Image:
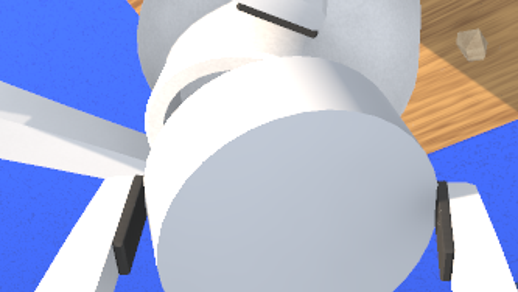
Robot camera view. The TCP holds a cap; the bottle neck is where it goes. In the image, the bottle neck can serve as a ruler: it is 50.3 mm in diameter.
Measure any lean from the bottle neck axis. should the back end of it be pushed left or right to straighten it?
left
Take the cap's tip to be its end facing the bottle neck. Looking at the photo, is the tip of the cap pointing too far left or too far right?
It's pointing too far left.
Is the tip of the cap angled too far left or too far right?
Too far left
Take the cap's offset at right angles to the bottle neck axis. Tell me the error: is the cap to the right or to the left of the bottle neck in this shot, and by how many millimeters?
To the right, 7 millimeters
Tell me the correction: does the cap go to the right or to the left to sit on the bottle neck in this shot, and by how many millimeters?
To the left, 7 millimeters
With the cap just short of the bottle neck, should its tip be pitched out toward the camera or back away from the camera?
Out toward the camera
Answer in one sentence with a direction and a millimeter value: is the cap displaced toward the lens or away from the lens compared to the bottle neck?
It is displaced 5 mm toward the lens.
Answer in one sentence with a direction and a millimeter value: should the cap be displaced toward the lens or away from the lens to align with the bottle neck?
It should be displaced 5 mm away from the lens.
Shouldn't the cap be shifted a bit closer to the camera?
No
